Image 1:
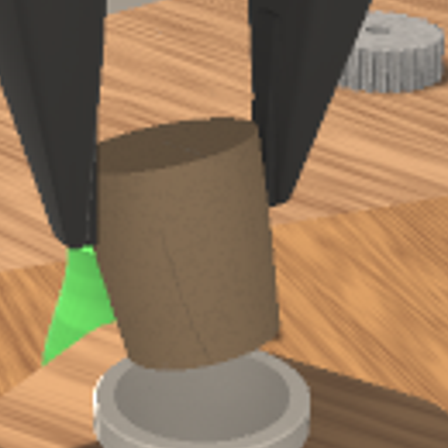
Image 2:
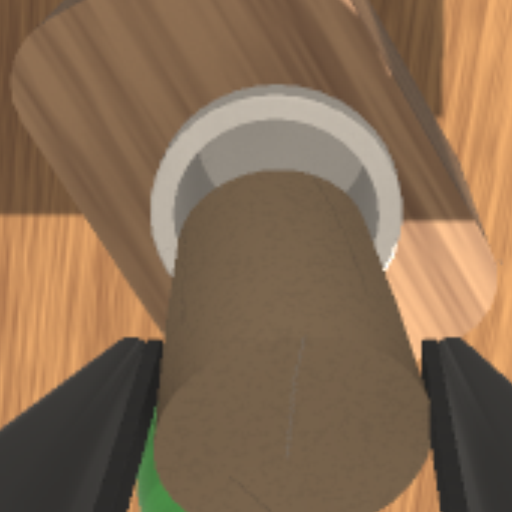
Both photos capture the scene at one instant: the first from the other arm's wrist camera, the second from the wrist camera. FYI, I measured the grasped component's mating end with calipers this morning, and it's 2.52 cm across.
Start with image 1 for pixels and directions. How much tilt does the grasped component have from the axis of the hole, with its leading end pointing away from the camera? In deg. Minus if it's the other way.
-8
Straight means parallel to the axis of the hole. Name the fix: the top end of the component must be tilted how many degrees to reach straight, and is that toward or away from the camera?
8 degrees toward the camera
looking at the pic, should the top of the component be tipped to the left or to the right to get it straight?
right
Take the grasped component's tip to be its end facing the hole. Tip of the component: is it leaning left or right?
Right.
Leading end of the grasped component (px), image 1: (203, 337)
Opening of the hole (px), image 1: (202, 393)
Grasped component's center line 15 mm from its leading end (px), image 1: (183, 240)
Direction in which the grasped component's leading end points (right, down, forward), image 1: [0.18, 0.94, 0.28]
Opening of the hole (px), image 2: (276, 216)
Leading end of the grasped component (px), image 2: (273, 249)
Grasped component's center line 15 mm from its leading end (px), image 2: (283, 338)
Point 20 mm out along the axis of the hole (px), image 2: (270, 291)
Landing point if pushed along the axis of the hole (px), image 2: (276, 216)
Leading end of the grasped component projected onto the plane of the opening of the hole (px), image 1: (202, 393)
